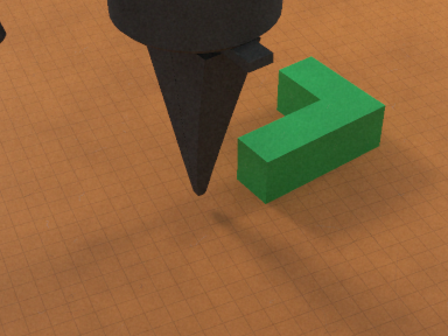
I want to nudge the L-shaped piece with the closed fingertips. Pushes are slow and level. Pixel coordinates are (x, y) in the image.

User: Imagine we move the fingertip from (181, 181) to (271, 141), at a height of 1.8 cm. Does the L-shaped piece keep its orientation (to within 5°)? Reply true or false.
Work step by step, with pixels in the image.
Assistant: In the image, it goes mostly right.
The center of mass is at (312, 127).
The push's line passes through the center of mass.
Pushing right, through the center of mass, slides it with almost no turn.
Answer: true
